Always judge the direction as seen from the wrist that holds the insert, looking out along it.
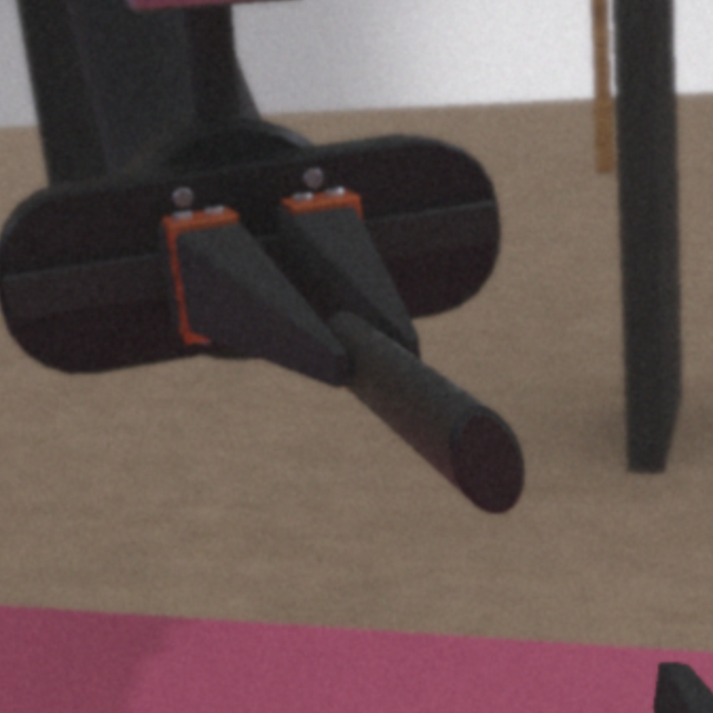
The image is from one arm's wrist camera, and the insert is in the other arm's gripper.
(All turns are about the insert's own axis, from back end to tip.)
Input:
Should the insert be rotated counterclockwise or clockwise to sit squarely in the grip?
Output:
counterclockwise
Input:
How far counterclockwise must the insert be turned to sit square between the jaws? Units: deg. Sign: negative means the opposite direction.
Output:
14
